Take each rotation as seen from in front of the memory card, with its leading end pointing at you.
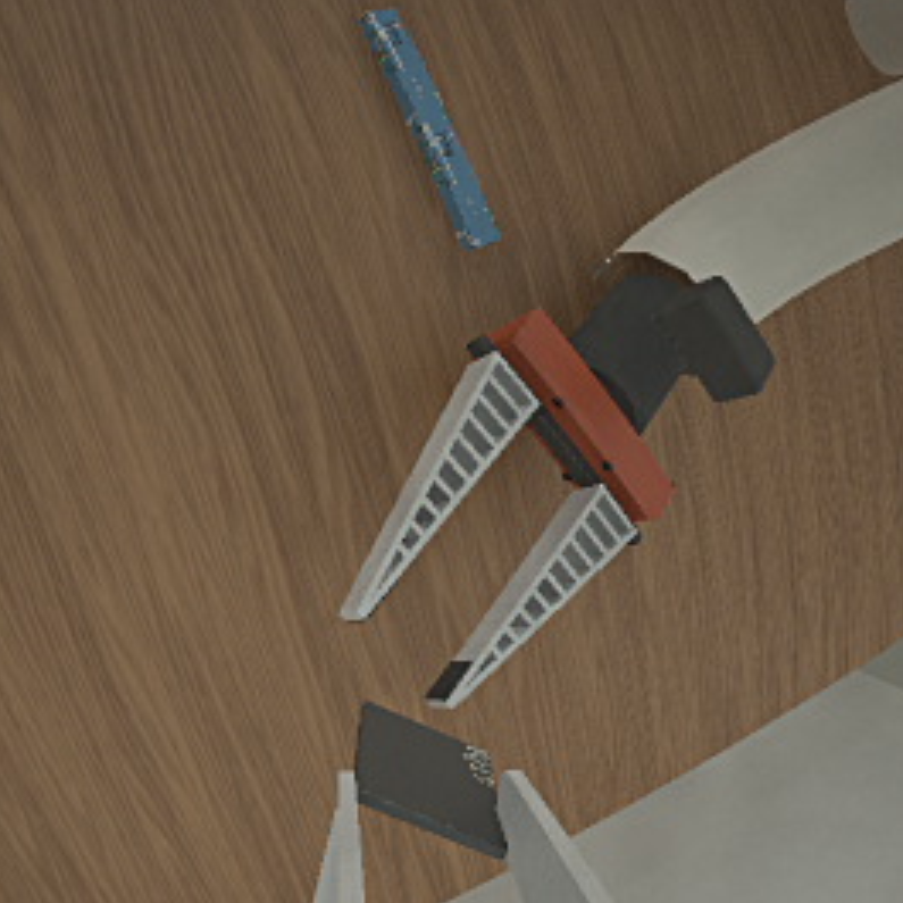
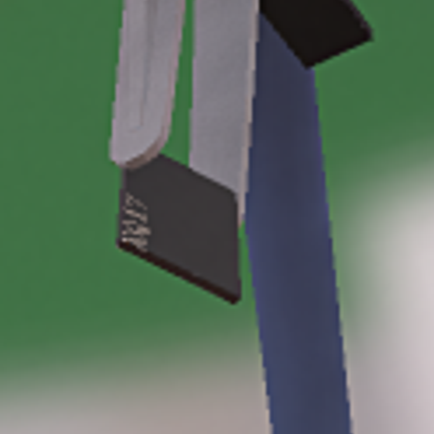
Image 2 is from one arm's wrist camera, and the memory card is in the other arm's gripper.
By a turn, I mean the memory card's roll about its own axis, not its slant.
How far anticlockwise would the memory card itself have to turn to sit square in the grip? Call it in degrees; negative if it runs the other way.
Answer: -23
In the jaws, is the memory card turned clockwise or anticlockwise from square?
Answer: anticlockwise
